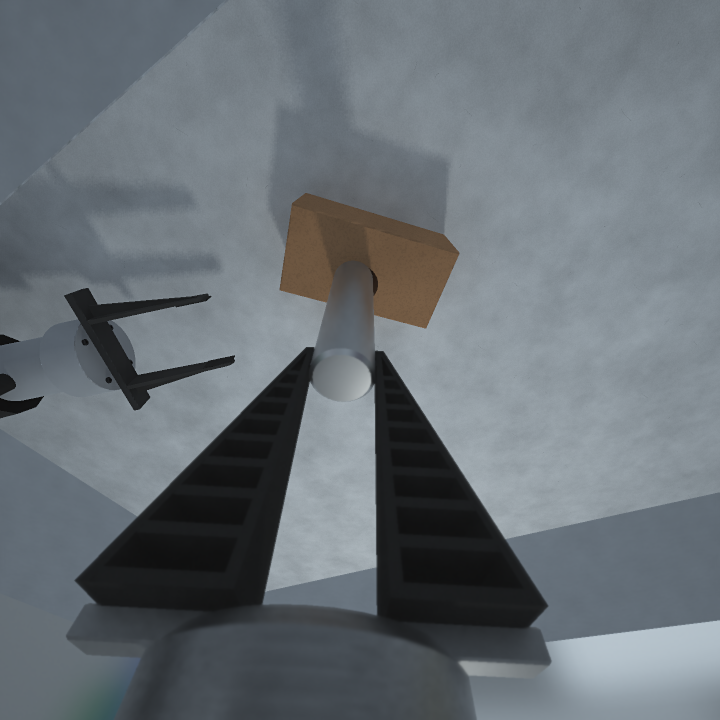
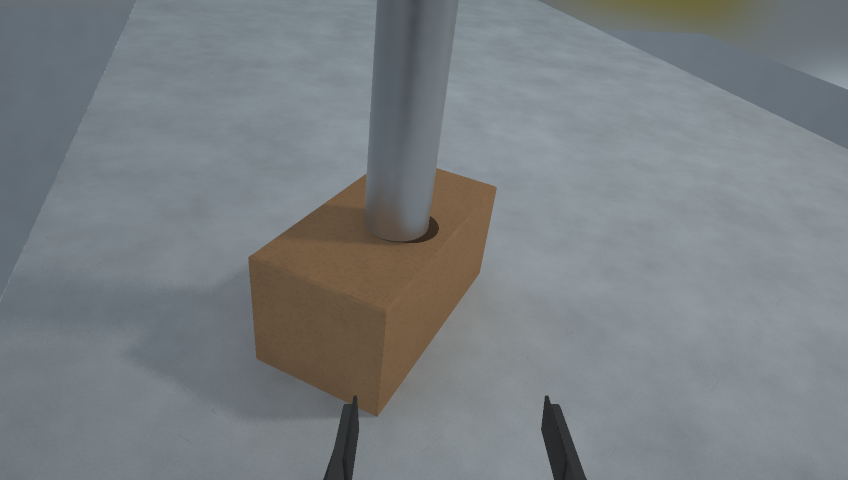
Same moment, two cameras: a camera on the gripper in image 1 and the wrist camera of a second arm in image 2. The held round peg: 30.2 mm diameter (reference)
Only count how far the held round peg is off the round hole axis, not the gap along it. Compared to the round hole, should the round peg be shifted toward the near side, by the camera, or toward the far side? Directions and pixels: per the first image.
Toward the far side, 4.1 mm.
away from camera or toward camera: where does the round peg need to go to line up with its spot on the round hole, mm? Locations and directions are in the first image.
away from camera, 4.1 mm
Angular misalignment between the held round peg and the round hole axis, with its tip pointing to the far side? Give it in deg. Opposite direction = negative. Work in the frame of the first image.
0
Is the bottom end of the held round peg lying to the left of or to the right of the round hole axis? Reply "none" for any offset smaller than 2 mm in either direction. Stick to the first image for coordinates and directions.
left
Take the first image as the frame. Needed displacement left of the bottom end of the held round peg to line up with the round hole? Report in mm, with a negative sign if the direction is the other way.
-4.4
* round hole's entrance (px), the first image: (358, 284)
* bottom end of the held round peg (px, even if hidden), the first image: (353, 279)
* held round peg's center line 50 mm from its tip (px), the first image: (350, 306)
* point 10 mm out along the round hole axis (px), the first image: (358, 289)
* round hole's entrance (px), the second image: (406, 225)
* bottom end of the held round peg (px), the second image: (395, 226)
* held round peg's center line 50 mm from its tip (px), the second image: (405, 126)
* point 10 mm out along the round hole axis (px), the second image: (408, 206)
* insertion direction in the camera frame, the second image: [-0.11, 0.83, 0.55]
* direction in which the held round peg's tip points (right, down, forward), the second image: [-0.11, 0.83, 0.55]
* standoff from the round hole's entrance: 0.5 mm
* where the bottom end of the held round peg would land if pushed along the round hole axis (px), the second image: (395, 227)
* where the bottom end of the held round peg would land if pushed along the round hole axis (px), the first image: (353, 279)
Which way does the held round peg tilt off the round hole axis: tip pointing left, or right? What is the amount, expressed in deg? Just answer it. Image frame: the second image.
0 degrees
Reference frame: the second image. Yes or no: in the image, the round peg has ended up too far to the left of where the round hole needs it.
Yes
